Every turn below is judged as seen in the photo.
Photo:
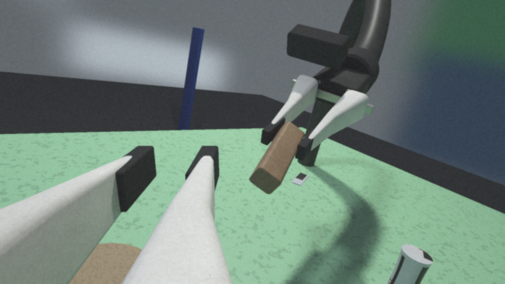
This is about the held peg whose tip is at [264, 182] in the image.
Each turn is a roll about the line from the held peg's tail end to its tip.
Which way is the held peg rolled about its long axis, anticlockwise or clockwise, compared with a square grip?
Clockwise
